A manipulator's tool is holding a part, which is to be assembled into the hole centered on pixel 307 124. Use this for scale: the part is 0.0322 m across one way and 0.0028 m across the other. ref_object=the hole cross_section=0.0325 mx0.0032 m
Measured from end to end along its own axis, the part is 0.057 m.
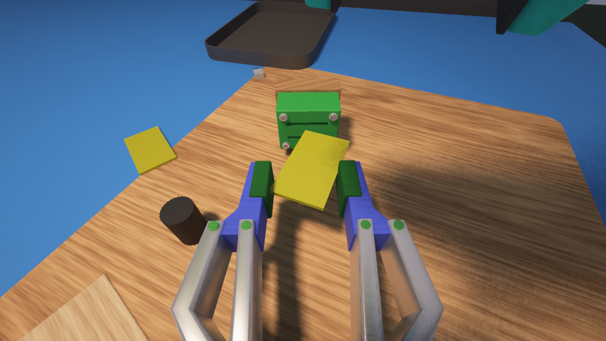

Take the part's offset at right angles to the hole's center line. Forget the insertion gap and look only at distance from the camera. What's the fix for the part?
Move it away from the camera.
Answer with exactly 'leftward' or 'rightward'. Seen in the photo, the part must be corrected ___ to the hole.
leftward
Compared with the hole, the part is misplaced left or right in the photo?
Right
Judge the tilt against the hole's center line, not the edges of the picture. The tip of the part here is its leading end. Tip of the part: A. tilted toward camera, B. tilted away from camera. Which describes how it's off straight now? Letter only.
B
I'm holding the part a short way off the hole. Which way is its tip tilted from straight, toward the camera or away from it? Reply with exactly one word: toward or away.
away
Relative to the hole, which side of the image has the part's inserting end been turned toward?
Right
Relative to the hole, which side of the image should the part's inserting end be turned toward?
Left
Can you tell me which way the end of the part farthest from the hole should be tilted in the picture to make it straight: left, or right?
Right
